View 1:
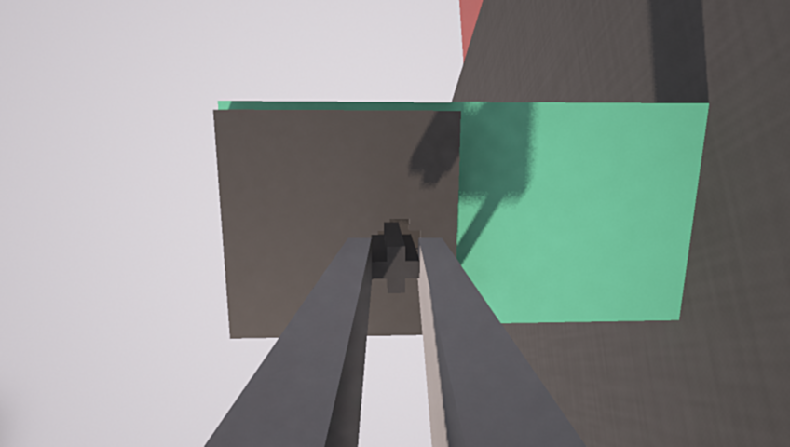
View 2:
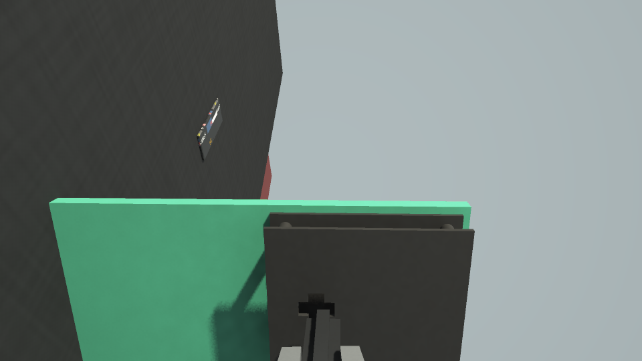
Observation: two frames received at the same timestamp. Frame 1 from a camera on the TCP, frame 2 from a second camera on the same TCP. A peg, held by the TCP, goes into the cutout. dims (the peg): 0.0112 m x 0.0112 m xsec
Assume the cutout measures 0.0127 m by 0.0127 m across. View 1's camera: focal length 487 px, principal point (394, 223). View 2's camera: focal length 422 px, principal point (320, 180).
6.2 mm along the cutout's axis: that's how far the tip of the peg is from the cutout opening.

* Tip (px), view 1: (391, 241)
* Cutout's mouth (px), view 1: (399, 239)
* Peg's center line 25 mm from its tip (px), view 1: (395, 268)
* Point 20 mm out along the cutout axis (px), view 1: (404, 259)
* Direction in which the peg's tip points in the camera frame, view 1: [-0.05, -0.22, 0.98]
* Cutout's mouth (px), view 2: (316, 309)
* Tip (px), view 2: (323, 323)
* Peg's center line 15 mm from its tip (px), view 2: (321, 354)
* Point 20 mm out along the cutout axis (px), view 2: (312, 348)
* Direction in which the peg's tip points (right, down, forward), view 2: [0.04, -0.31, 0.95]
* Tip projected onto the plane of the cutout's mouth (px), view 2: (324, 312)
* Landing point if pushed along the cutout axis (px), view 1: (390, 236)

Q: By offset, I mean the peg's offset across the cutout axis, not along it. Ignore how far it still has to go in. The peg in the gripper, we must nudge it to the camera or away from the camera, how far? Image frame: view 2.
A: To the camera, 1 mm.

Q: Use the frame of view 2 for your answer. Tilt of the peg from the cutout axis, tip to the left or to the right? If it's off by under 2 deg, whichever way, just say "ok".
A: ok

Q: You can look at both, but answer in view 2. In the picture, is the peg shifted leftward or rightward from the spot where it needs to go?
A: It's shifted rightward.

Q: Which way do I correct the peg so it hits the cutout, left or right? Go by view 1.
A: right

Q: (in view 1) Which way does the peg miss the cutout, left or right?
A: left
